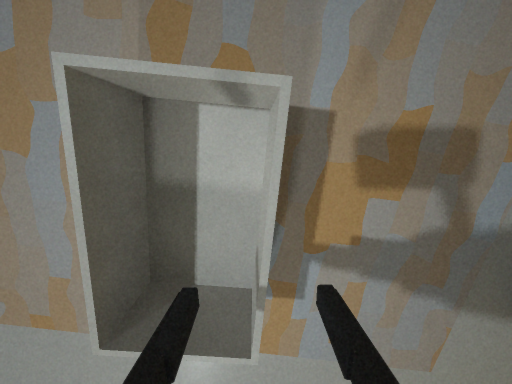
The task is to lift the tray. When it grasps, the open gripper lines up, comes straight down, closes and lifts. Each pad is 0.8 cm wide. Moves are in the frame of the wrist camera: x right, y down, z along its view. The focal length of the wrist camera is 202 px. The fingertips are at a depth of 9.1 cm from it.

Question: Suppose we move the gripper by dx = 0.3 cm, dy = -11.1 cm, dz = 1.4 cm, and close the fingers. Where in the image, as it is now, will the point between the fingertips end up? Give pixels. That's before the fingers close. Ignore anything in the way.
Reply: [262, 68]

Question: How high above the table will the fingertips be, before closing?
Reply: 2.3 cm

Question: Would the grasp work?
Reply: No

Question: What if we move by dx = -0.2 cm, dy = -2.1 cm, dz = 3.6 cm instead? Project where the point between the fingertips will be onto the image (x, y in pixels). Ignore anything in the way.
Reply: [254, 232]

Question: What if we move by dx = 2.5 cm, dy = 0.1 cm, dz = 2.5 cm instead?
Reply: [300, 275]
